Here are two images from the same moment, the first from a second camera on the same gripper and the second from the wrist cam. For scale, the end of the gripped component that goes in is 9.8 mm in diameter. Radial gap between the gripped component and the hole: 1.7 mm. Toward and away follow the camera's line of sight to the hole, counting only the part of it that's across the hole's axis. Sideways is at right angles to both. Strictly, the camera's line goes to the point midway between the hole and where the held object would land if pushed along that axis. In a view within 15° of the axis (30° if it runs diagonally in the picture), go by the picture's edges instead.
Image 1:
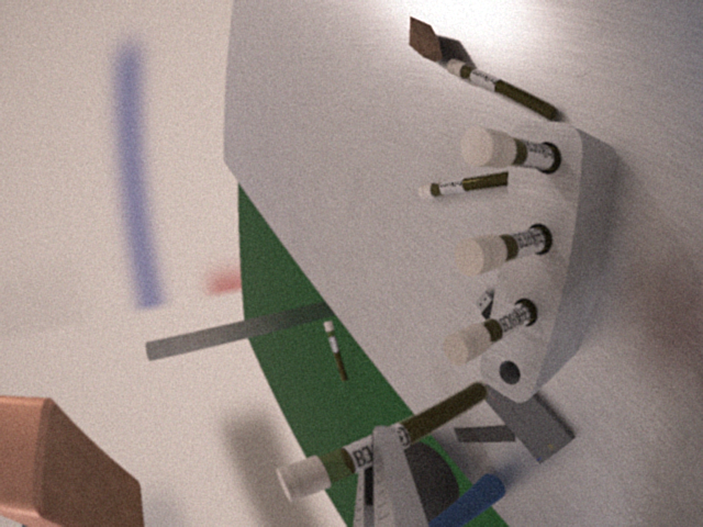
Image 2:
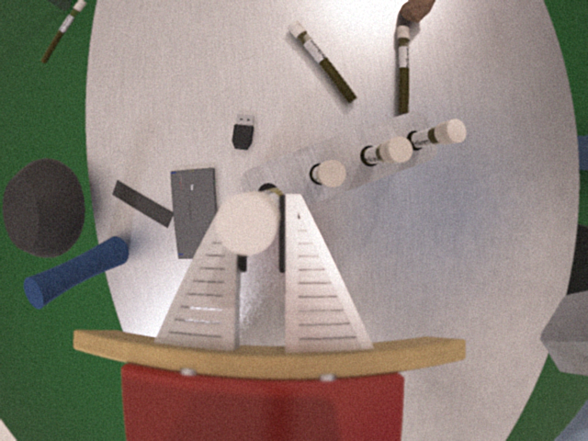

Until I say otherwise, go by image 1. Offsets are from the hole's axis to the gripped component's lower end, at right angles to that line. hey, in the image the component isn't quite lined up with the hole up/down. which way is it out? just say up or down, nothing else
up
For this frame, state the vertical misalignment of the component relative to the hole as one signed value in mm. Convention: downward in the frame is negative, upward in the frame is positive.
+1 mm
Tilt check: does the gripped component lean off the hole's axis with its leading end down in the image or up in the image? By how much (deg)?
1° down
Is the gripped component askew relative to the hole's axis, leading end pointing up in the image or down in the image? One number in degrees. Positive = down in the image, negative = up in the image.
+1
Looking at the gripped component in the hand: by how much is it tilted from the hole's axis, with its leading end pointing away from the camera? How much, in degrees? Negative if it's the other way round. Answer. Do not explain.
0
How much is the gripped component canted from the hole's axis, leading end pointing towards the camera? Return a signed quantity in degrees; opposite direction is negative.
0
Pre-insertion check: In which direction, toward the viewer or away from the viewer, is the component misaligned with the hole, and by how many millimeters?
Toward the viewer, 5 mm
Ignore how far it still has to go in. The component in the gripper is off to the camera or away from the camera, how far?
To the camera, 5 mm.
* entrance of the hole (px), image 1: (509,372)
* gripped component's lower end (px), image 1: (481,389)
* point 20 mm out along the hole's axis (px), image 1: (485,389)
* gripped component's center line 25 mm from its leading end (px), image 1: (439,414)
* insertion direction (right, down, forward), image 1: [0.86, -0.18, 0.48]
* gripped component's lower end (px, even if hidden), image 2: (274,197)
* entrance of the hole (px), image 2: (268,193)
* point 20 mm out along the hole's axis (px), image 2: (265,196)
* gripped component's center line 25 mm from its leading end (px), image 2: (270,200)
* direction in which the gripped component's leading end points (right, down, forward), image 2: [0.01, -0.16, 0.99]
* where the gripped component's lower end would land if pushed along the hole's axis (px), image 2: (277,193)
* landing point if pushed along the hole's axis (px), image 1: (515,366)
